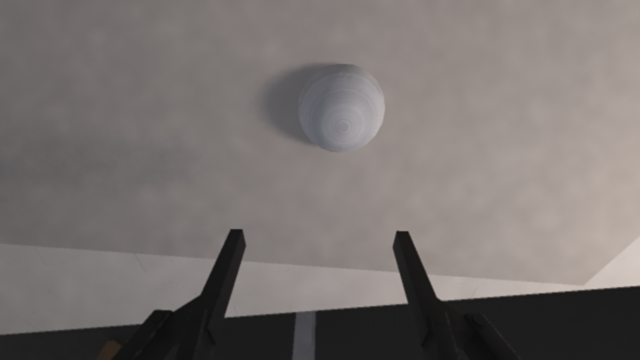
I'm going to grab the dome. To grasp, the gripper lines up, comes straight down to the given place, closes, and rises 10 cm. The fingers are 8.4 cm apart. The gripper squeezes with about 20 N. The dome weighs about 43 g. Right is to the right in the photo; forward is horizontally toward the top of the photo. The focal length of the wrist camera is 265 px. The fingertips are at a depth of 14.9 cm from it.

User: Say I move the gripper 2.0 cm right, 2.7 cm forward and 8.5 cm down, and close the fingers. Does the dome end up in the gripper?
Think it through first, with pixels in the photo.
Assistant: Open fingertips: (291, 129) and (400, 130)
Their height above the table: 0.7 cm
Way in: clear.
The fingers overlap it by 2.5 cm from their tips.
Width at the pads: 6.0 cm
Once gripped, the pads press on it about 20° from head-on.
Weight: about 43 g
Center of mass: (341, 115), 1.3 cm horizontally from the middle of where it's gripped
The pads can hold that.
Answer: Yes.

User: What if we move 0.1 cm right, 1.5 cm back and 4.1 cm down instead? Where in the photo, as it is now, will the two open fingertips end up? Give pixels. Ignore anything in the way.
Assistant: (262, 209) and (379, 211)

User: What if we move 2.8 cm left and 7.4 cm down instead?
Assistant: (231, 167) and (337, 168)
